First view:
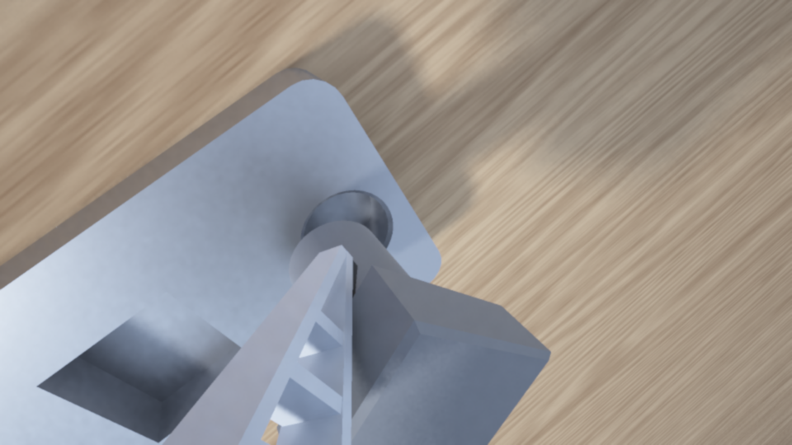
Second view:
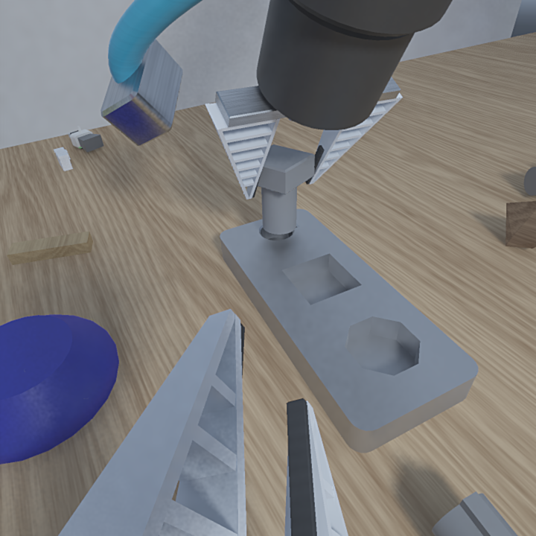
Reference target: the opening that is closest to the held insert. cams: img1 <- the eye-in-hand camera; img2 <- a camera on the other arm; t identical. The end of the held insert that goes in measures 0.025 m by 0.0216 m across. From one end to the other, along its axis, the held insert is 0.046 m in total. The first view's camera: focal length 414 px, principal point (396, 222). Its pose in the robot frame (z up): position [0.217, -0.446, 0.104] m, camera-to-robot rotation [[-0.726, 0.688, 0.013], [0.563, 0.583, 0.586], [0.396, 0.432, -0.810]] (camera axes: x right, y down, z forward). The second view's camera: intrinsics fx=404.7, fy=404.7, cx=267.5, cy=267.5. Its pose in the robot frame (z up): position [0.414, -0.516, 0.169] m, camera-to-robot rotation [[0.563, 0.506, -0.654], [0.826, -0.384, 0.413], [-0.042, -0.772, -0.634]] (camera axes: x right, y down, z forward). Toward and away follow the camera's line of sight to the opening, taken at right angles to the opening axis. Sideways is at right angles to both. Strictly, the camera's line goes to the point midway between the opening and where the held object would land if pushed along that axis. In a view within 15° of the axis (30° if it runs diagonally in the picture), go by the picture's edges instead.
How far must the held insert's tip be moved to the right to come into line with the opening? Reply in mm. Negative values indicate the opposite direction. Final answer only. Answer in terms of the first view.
6.0
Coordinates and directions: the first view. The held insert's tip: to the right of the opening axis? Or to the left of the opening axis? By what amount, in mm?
6.0 mm left
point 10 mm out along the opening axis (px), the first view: (362, 255)
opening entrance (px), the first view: (348, 235)
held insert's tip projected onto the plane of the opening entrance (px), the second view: (279, 234)
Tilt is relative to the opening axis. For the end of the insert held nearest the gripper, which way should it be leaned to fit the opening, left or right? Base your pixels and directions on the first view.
left
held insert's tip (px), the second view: (279, 225)
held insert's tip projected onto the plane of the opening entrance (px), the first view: (327, 247)
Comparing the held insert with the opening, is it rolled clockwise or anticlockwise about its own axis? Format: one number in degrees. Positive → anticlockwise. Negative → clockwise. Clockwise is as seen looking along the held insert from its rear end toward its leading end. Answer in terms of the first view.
27
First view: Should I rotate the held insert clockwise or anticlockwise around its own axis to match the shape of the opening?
clockwise
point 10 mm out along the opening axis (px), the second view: (276, 217)
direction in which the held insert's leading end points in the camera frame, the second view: [0.02, 0.80, 0.60]
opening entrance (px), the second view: (276, 230)
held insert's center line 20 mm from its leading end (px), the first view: (369, 316)
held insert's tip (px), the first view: (335, 262)
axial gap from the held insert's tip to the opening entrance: 7.3 mm
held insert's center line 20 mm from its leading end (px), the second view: (279, 197)
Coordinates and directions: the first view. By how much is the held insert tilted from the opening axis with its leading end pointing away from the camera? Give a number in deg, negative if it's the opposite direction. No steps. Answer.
-2
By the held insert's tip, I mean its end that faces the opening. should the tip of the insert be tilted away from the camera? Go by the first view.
yes
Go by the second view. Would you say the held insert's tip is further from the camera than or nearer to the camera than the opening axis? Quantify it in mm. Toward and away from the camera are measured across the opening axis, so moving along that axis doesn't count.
5.7 mm nearer
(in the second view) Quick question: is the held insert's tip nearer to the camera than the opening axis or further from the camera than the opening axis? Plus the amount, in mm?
5.7 mm nearer
